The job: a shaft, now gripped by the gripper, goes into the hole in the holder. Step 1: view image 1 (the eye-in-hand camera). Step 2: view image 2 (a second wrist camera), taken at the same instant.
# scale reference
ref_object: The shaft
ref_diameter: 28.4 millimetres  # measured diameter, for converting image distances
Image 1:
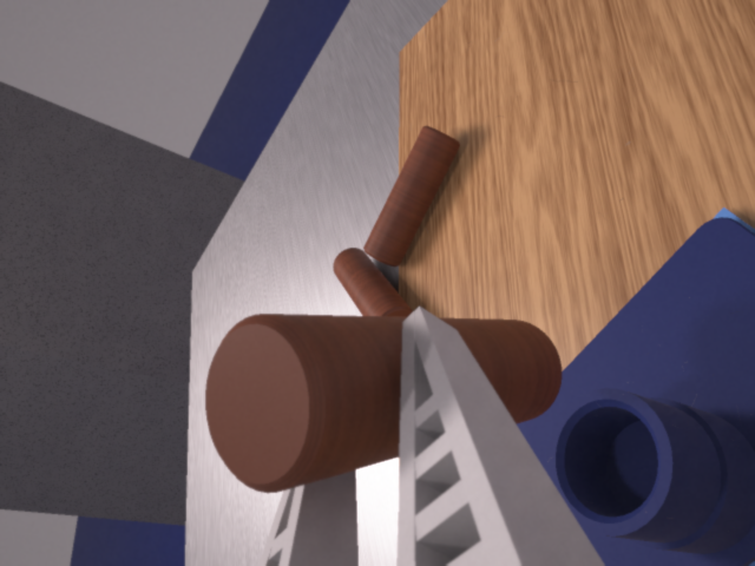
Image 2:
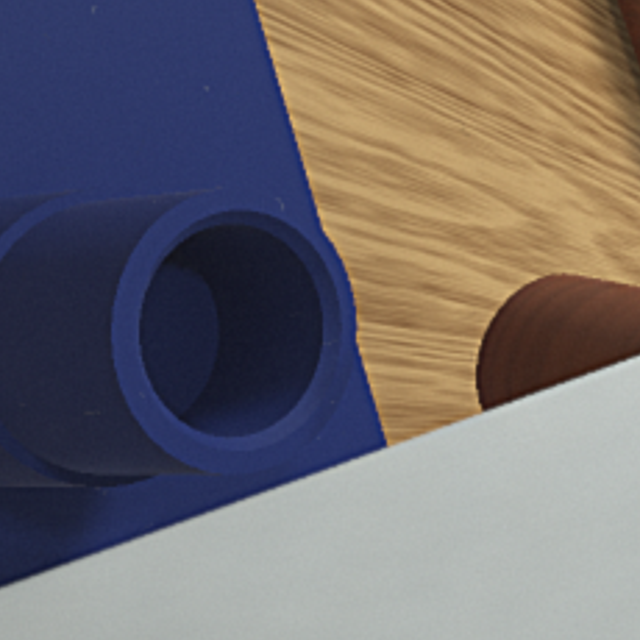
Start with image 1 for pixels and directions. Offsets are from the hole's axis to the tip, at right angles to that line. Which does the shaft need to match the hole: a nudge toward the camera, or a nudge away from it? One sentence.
It needs a nudge toward the camera.

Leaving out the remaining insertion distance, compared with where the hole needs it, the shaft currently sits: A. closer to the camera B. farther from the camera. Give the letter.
B

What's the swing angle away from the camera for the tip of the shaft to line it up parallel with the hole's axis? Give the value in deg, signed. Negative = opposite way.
-20

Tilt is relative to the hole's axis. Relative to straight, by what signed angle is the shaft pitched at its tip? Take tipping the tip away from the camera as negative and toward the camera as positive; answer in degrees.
-20°

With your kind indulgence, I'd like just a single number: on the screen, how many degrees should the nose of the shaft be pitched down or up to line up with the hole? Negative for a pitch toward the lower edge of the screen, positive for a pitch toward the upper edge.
-12°

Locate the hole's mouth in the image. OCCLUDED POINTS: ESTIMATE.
(603, 459)

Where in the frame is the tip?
(515, 369)

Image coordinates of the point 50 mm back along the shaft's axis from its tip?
(414, 382)

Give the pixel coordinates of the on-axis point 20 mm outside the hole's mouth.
(561, 449)

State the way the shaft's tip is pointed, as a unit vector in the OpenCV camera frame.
[0.62, 0.06, 0.78]

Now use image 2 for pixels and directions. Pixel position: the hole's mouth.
(250, 329)

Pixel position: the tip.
(551, 360)

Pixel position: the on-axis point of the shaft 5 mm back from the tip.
(570, 366)

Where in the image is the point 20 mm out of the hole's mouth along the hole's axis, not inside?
(354, 324)

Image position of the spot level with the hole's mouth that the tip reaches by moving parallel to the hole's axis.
(336, 368)

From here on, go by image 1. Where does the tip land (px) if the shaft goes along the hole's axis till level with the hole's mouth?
(607, 398)
